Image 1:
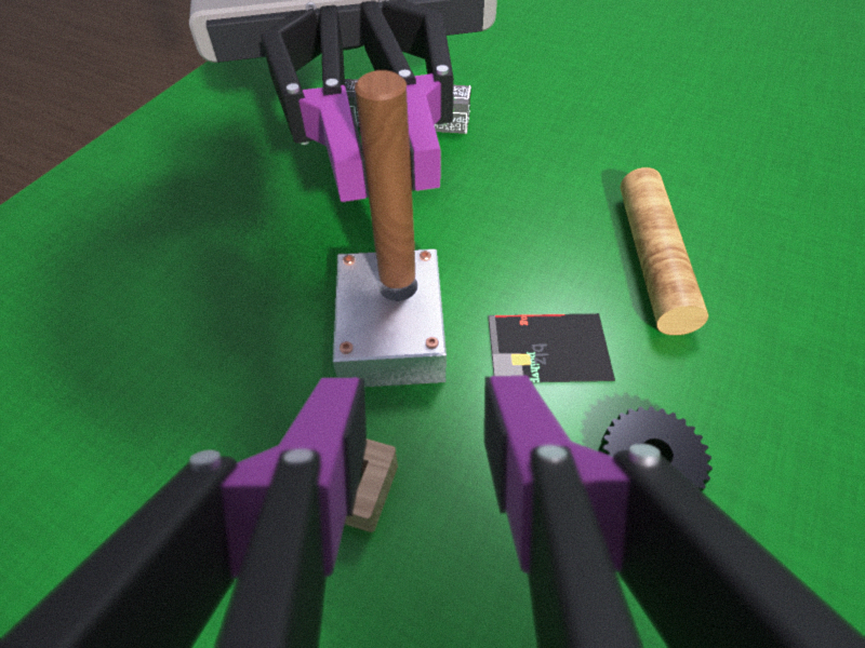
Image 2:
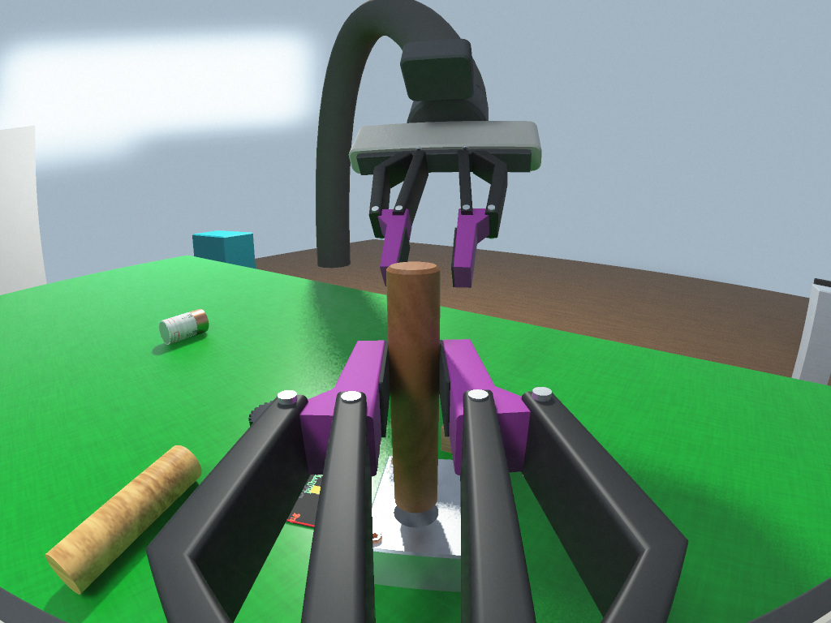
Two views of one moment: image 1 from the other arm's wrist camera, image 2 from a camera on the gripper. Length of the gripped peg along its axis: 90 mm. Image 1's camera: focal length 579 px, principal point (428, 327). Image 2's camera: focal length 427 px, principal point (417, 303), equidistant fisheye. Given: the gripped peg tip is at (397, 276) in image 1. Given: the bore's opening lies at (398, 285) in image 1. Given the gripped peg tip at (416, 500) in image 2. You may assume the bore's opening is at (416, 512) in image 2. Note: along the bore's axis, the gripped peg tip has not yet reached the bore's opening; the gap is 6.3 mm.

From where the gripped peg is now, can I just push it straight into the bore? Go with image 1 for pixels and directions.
Yes. It's lined up and straight, so slide it straight in.

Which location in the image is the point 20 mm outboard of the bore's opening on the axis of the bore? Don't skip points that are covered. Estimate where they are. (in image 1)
(395, 254)

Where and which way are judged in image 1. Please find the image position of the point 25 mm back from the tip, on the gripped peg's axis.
(393, 234)

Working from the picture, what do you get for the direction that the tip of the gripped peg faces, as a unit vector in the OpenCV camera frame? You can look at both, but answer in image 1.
[0.02, 0.60, 0.80]

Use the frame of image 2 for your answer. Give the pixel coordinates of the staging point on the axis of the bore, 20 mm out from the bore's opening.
(415, 473)

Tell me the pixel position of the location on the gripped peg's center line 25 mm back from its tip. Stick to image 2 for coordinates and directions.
(415, 449)

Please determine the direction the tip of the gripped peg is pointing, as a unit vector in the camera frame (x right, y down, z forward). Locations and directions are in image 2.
[0.01, 0.96, 0.27]

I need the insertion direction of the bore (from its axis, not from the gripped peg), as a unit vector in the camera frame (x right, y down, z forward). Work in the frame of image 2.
[0.01, 0.96, 0.27]

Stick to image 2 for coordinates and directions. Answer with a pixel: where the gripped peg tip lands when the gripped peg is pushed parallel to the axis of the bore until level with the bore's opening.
(416, 512)

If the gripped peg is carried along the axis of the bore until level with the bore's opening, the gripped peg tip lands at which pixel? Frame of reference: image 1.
(398, 285)
